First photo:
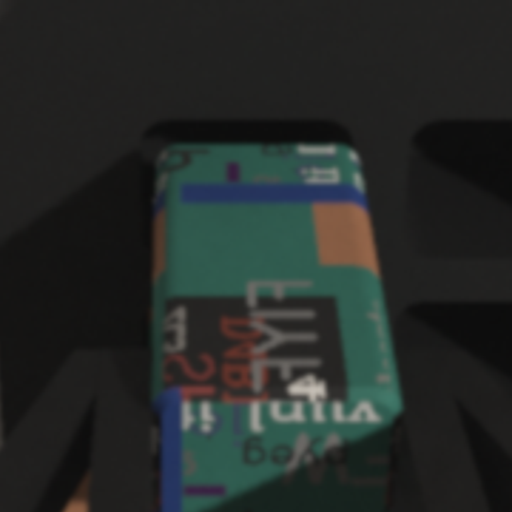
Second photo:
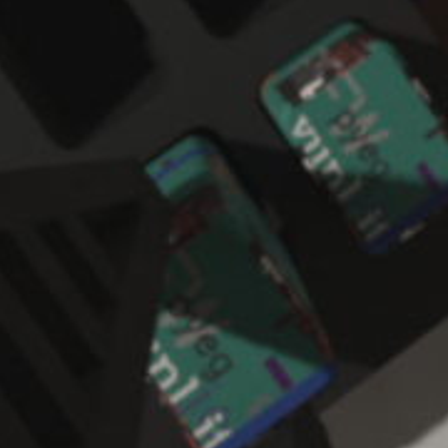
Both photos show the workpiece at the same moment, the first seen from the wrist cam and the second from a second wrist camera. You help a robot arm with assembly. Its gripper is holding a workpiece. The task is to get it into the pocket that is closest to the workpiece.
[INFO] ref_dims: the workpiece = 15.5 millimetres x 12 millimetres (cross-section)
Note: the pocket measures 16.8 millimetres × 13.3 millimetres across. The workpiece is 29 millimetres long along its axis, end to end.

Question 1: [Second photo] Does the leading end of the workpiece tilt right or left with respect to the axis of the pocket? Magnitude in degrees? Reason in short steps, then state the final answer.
Leading end at (194, 233)
20 mm back along its center line: (211, 301)
If it were straight, that would be at (211, 301)
The difference has a component of 0.0 px right
At about 12.71 px/mm, that's 0.0 / 12.71 = 0.0 mm
Its tail end leans asin(0.0 / 20) = 0° that way
So: 0°
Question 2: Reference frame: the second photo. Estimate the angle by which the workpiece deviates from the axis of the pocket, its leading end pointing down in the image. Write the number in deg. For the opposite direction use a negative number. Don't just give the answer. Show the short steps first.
Leading end at (194, 233)
20 mm back along its center line: (211, 301)
If it were straight, that would be at (211, 301)
The difference has a component of 0.0 px up in the image
At about 12.9 px/mm, that's 0.0 / 12.9 = 0.0 mm
Its tail end leans asin(0.0 / 20) = 0° that way
So: 0
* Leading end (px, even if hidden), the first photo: (255, 205)
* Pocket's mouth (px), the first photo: (245, 191)
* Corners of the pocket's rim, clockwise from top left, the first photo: (138, 119), (355, 119), (346, 258), (140, 258)
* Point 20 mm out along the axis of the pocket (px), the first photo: (255, 351)
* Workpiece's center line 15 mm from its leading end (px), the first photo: (264, 325)
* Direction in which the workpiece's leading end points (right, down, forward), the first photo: [0.00, -0.51, 0.86]
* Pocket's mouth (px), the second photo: (201, 229)
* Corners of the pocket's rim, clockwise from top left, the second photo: (92, 199), (207, 115), (309, 260), (194, 345)
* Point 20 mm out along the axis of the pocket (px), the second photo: (218, 294)
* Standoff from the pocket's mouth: 2.7 mm
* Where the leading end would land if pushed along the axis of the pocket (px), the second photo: (193, 226)
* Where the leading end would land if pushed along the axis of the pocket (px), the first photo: (254, 186)
